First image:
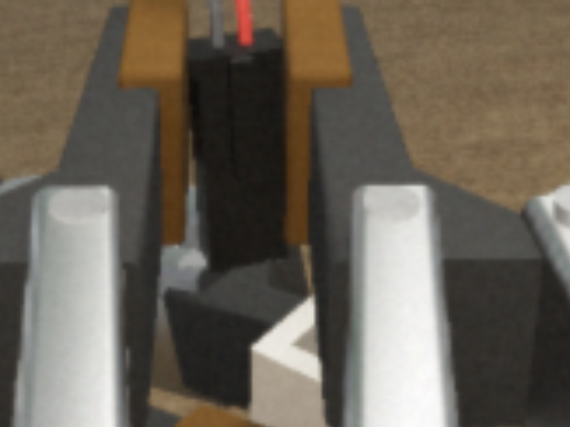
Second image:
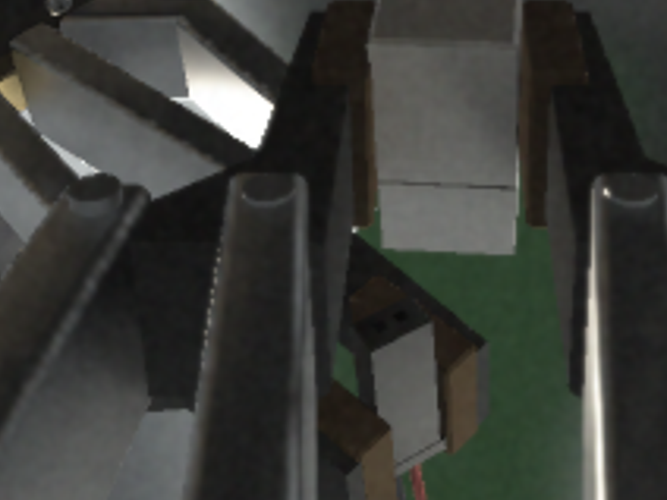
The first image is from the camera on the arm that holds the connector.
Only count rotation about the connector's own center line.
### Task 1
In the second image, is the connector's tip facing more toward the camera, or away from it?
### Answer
toward
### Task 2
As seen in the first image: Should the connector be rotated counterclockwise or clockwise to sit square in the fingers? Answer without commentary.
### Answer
clockwise
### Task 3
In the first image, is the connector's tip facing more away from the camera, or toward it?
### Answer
away
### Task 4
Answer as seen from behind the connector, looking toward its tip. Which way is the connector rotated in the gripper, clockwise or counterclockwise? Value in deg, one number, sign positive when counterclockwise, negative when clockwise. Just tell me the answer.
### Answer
15
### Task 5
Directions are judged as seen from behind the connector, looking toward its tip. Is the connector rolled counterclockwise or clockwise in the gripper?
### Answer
counterclockwise
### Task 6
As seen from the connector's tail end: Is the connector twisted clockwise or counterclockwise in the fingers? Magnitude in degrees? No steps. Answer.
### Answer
15 degrees counterclockwise
